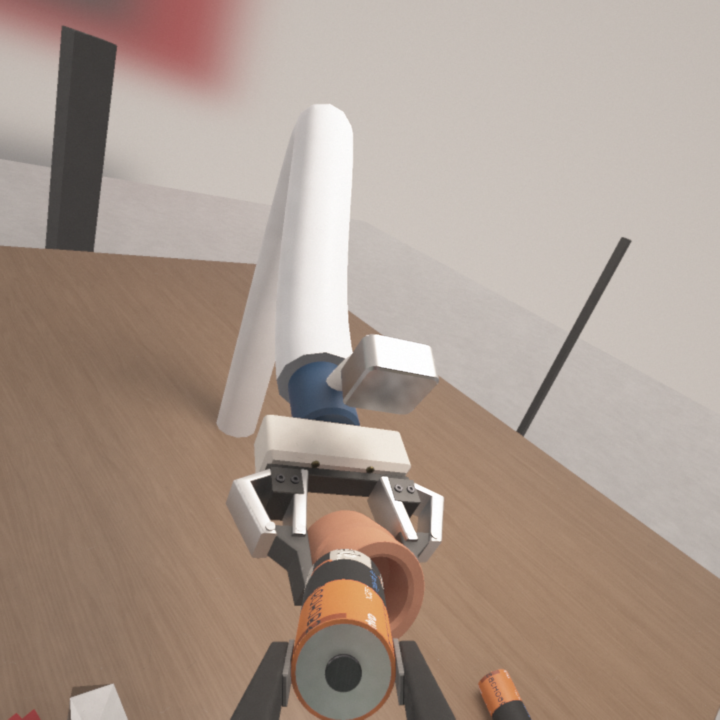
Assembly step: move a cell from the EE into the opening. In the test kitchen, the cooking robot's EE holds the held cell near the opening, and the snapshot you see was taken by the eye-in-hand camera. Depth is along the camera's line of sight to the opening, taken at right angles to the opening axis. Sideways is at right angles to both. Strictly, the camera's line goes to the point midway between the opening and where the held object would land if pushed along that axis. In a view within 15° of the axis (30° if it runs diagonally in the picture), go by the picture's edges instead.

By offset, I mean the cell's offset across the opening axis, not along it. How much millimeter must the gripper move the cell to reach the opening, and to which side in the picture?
7.7 mm to the right

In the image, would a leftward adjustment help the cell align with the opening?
No

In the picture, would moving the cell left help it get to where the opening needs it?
No

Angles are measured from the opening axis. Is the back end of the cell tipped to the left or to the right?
left

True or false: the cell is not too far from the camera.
True

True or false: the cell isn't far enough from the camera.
True
